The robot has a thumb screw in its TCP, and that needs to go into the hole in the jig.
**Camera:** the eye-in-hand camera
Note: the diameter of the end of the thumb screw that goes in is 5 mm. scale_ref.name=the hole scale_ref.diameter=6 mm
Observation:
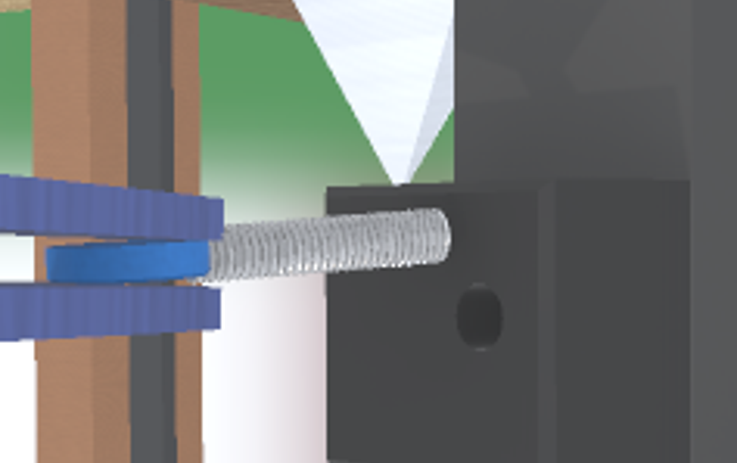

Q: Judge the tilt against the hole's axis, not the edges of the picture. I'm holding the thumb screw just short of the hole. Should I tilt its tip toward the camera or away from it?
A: Away from the camera.
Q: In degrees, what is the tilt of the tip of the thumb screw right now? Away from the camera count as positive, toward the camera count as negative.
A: -12°
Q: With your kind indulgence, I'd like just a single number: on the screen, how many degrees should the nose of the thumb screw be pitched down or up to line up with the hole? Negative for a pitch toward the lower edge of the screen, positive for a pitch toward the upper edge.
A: -3°
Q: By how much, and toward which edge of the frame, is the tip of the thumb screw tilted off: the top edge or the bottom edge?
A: 3° toward the top edge
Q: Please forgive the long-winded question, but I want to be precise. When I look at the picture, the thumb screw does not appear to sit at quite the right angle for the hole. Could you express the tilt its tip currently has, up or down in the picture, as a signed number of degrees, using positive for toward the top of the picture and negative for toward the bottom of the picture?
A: +3°
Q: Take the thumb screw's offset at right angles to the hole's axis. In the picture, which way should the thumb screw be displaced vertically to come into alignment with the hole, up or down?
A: Down
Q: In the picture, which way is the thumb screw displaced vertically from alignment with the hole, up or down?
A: Up
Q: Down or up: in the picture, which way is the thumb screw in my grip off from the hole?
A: up
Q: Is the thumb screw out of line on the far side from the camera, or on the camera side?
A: On the far side from the camera, 3.7 mm.
